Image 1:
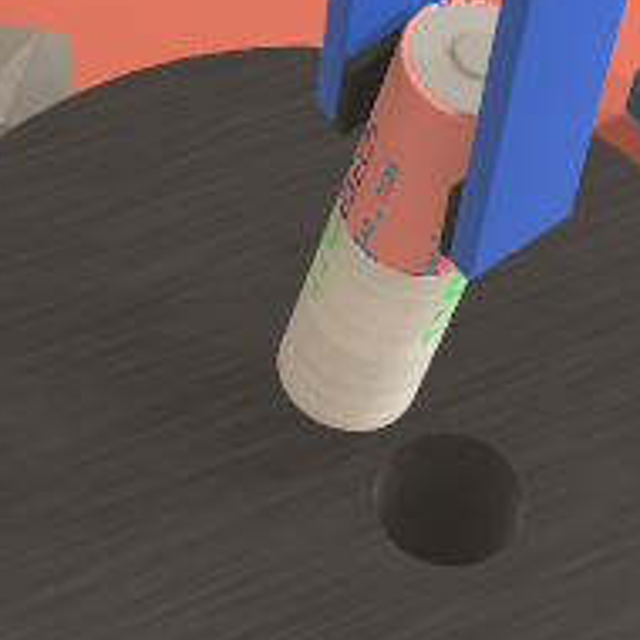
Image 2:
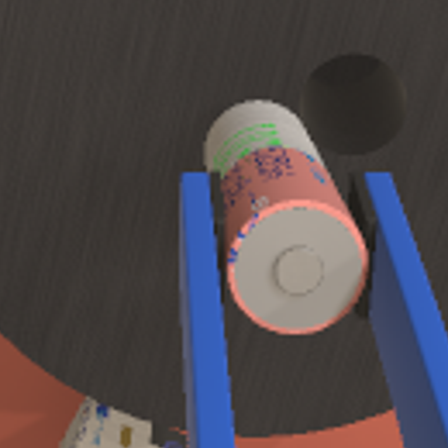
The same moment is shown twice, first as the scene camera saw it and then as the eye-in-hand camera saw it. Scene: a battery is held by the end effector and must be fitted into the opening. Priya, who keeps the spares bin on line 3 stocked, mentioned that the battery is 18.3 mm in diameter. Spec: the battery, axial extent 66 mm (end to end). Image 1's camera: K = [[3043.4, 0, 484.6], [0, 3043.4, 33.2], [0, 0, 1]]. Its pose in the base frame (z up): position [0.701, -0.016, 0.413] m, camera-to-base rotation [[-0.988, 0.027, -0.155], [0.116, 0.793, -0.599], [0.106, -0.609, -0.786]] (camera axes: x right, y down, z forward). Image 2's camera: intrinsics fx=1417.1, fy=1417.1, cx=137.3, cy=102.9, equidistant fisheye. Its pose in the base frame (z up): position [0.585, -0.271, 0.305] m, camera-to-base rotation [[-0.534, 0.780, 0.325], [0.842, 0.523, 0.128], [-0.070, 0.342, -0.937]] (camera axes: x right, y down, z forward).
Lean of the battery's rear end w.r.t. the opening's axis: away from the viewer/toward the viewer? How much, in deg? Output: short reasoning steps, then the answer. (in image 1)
Tip at (346, 371)
50 mm back along its center line: (446, 138)
If it were straight, that would be at (377, 145)
The difference has a component of 21.1 px away from the viewer
At about 7.0 px/mm, that's 21.1 / 7.0 = 3.0 mm
Its rear end leans asin(3.0 / 50) = 3° that way, so its tip points toward the viewer
=> Away, 3 degrees

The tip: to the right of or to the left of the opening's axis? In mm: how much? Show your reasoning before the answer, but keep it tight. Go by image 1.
Tip at (346, 371), opening at (448, 498)
Gap along the axis ≈ 12.5 mm
Pushed straight in, it lands at (340, 421)
Its miss has a component of 119.8 px to the left
Scale that way ≈ 7.66 px/mm
Offset = 119.8 / 7.66 = 15.6 mm
=> Left, 15.6 mm

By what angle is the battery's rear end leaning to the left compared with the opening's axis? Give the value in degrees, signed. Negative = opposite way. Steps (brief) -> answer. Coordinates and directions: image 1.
Tip at (346, 371)
50 mm back along its center line: (446, 138)
If it were straight, that would be at (377, 145)
The difference has a component of 66.4 px to the right
At about 8.65 px/mm, that's 66.4 / 8.65 = 7.7 mm
Its rear end leans asin(7.7 / 50) = 9° that way, so its tip points to the left
=> -9

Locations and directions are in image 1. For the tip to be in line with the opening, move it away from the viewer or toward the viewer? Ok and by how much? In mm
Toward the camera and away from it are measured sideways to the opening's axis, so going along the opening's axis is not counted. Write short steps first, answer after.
Image 1: tip at (346, 371), opening at (448, 498)
Image 2: tip at (257, 152), opening at (353, 105)
Let g be the gap along the axis, d the offset away from image 1's camera, and s the offset to the right in image 1
s ≈ -15.6 mm
In image 1 it looks 13.3 mm out along the axis: 0.49 g + 0.87 d + 0.03 s = 13.3
In image 2 it looks 4.4 mm out along the axis: 0.35 g - 0.81 d - 0.46 s = 4.4
Solving: g = 12.5 mm, d = 8.8 mm
=> Toward, 8.8 mm

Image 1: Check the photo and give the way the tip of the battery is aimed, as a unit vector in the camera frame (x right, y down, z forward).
[-0.26, 0.62, 0.74]

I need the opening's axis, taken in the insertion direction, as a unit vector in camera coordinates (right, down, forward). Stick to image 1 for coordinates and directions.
[-0.11, 0.61, 0.79]

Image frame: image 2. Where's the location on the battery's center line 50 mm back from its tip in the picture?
(286, 235)

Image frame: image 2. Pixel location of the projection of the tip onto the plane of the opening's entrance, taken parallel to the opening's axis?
(256, 126)
